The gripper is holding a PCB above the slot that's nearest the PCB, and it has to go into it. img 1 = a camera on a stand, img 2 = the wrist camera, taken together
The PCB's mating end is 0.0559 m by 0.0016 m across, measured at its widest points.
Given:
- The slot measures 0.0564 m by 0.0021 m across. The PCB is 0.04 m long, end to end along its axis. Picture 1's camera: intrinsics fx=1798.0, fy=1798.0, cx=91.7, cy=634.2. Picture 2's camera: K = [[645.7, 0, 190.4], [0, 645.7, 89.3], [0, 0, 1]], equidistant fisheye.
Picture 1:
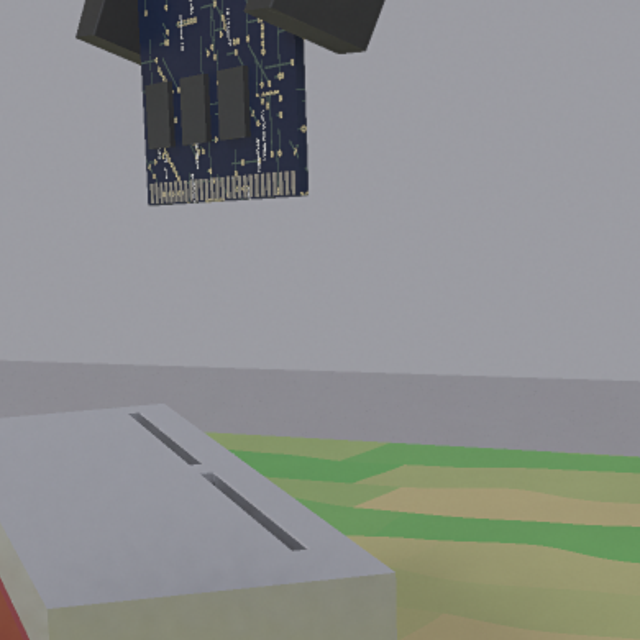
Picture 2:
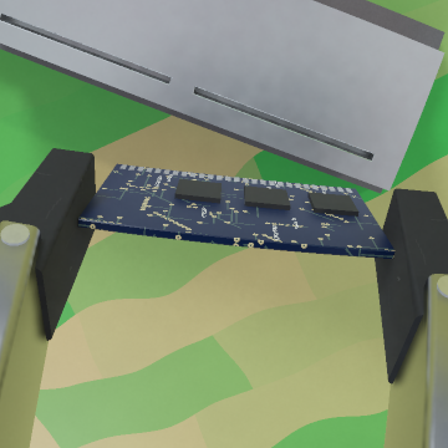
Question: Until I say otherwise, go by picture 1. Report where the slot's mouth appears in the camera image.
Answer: x=163, y=436
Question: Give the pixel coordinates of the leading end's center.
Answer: x=222, y=201
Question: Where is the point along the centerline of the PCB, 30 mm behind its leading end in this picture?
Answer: x=214, y=17
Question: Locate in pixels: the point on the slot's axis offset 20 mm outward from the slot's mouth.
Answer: x=157, y=325
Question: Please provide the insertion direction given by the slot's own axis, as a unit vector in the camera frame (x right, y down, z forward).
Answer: [0.06, 0.96, 0.28]
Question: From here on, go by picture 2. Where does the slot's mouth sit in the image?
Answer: x=284, y=124
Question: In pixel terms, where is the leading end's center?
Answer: x=236, y=180
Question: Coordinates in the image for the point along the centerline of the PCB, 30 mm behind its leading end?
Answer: x=237, y=223
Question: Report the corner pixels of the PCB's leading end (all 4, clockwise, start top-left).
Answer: x=120, y=164, x=352, y=188, x=351, y=194, x=119, y=170
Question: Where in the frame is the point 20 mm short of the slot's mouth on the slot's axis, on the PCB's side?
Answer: x=287, y=136
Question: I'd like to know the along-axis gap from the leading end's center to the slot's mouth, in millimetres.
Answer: 41 mm
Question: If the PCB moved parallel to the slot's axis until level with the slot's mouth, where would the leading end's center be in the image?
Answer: x=242, y=146
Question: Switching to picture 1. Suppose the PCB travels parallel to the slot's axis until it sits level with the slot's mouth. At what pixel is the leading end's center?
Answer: x=232, y=439
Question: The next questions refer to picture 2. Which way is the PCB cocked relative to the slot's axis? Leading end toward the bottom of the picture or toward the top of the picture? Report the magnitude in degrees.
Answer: up, 1.7°
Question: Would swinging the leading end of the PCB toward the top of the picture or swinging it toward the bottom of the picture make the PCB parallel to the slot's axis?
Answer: down
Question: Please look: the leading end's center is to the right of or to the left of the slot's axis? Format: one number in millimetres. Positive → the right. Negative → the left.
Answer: -12
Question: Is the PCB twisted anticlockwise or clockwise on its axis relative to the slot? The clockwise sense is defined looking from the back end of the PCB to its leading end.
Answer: anticlockwise
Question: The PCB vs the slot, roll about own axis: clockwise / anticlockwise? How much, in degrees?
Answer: anticlockwise, 14.4°
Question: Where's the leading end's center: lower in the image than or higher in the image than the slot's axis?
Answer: lower
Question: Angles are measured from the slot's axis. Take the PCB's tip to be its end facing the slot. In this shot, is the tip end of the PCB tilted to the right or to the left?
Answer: It's tilted to the left.
